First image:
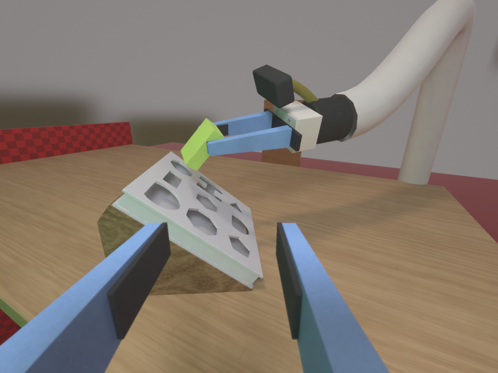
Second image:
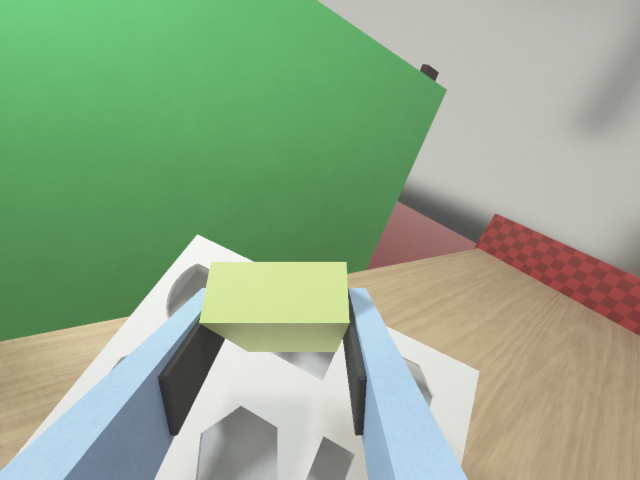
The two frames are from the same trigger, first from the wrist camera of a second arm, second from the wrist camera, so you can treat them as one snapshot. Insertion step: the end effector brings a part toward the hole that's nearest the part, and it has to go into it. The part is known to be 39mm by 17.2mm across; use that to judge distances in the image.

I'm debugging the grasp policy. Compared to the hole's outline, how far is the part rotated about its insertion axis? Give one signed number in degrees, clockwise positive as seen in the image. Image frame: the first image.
-26°
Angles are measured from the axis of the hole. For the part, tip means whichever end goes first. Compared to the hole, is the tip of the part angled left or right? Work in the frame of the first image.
Left.
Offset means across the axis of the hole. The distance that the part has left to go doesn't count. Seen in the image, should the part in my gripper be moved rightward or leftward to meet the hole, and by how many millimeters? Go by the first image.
Leftward, 0.9 mm
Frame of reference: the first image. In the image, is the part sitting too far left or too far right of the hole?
Right
